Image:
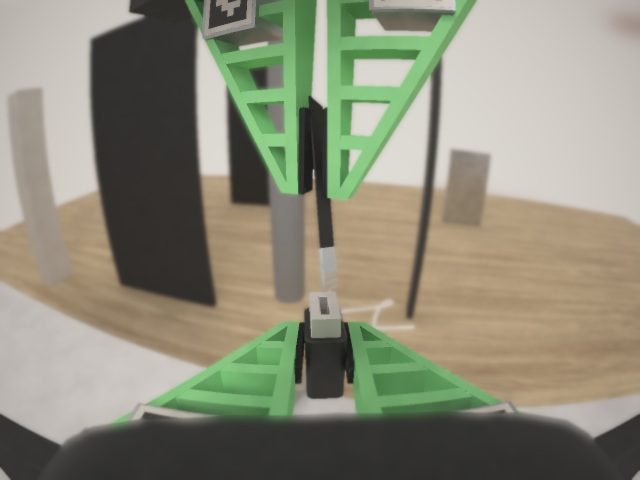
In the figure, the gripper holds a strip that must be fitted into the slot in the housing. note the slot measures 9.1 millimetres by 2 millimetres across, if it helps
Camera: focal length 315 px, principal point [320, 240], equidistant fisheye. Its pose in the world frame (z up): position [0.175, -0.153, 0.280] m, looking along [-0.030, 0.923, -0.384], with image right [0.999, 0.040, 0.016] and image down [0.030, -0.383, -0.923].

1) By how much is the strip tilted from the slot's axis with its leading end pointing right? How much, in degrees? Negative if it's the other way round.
5

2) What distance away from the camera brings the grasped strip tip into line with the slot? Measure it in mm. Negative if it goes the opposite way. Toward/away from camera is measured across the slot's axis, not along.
0

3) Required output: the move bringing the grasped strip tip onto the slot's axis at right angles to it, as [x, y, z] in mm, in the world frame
[-1.4, -0.4, 0.0]

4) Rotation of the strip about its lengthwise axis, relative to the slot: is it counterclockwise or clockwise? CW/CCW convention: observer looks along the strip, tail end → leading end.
clockwise

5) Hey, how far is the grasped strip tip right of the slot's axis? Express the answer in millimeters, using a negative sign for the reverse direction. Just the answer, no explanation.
1

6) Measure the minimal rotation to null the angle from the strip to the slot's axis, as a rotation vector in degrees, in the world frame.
[17, 5, 0]

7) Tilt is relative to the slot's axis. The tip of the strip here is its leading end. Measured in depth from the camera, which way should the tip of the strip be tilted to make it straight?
Away from the camera

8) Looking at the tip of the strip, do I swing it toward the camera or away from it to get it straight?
Away

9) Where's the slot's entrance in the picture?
[324, 304]

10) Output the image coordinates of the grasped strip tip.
[330, 289]

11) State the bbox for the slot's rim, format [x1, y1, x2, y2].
[319, 295, 330, 313]

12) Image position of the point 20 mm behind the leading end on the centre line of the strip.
[324, 205]

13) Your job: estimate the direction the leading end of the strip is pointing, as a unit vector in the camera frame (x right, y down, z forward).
[0.08, 1.00, 0.00]

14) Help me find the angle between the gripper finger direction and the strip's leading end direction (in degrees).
21°

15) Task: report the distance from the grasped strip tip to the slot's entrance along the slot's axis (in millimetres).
4 mm

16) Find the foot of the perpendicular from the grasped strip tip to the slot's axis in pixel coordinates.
[324, 290]

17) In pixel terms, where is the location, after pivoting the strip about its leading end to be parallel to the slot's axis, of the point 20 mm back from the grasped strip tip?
[331, 205]

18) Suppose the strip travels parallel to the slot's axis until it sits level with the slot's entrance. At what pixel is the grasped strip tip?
[330, 303]
